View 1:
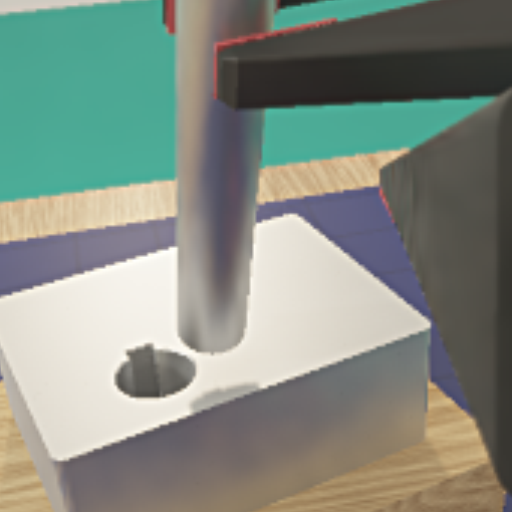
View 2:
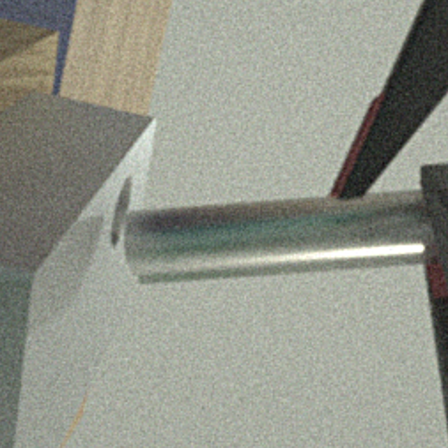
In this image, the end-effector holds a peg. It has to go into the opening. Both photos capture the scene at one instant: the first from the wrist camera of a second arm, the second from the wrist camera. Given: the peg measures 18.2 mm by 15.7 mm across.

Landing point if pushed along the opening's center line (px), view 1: (214, 352)
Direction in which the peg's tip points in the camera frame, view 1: [-0.08, 0.66, 0.75]

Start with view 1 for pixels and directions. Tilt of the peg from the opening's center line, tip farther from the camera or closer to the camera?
Farther
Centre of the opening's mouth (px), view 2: (122, 210)

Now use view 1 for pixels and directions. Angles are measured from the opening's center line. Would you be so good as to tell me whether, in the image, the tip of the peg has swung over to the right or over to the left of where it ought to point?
It has swung 5° over to the left.
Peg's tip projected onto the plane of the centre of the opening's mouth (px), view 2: (105, 236)
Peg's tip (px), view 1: (211, 327)
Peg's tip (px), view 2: (134, 242)

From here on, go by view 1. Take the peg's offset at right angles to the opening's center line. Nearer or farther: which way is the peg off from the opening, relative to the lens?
Farther

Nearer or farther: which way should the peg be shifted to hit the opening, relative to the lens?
Nearer
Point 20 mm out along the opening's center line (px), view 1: (143, 297)
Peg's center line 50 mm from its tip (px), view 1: (218, 153)
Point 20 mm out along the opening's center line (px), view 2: (198, 226)
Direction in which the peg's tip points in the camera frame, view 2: [-1.00, 0.08, 0.03]
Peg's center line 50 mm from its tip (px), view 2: (342, 227)
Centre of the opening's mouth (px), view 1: (155, 372)

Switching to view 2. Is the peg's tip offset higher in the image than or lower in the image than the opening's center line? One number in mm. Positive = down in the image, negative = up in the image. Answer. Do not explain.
+7.2

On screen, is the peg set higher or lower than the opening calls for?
lower
